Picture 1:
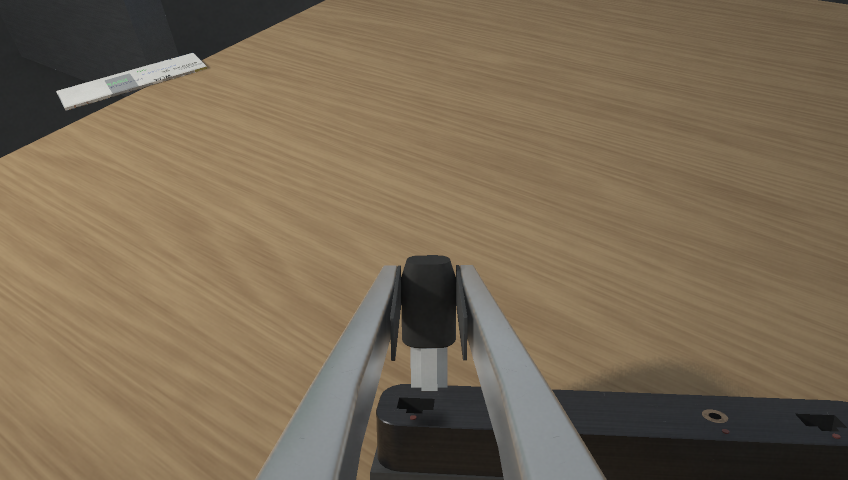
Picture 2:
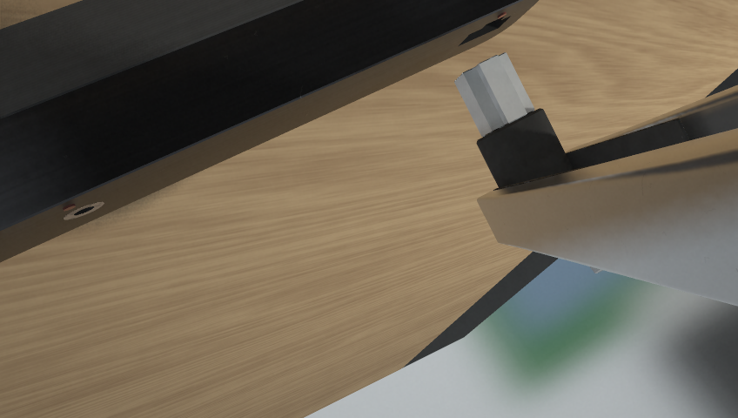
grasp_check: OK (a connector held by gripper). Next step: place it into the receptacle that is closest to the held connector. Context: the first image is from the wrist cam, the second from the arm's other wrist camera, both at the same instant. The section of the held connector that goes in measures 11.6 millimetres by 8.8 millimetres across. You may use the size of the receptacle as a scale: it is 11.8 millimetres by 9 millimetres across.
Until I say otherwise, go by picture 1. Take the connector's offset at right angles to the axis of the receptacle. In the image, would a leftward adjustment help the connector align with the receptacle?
Yes
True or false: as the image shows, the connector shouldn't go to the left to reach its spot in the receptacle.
False
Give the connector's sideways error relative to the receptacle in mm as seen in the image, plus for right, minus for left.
+4.4 mm
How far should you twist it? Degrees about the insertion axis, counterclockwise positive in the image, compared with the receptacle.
-5.0
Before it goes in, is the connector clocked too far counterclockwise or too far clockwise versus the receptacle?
counterclockwise
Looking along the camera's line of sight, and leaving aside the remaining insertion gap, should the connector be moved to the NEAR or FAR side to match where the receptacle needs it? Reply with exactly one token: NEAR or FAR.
NEAR
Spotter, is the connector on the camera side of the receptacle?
No
